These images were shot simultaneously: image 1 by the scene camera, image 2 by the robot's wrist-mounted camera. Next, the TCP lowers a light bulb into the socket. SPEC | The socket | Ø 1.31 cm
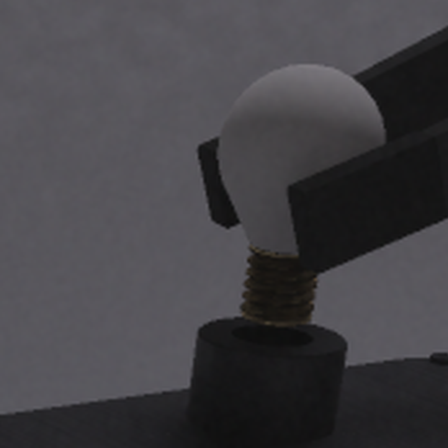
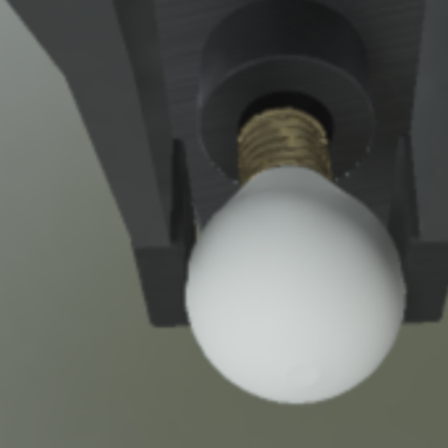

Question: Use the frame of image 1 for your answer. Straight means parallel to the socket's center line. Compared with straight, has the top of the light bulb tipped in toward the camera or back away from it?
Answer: It has tipped 2.2 degrees in toward the camera.

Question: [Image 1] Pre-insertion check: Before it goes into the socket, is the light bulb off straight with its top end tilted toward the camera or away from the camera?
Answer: Its top end is tilted 2.2° toward the camera.

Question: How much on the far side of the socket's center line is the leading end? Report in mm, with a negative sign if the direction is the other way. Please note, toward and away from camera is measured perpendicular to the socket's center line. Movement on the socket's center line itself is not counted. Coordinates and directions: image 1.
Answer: 0.7

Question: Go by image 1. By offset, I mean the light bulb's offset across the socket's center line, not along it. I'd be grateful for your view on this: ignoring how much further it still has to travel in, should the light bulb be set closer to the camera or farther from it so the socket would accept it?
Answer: closer

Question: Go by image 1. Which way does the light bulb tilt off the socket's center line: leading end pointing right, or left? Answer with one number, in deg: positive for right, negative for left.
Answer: -0.1
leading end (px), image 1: [275, 316]
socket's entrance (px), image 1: [272, 335]
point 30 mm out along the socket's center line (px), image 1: [300, 149]
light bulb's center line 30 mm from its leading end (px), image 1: [303, 130]
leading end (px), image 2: [281, 140]
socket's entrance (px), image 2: [286, 129]
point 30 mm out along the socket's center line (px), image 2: [292, 289]
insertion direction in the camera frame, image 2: [0.03, -0.58, 0.81]
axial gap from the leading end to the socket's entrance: 3.0 mm
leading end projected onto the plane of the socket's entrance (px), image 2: [281, 126]
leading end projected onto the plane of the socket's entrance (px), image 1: [273, 334]
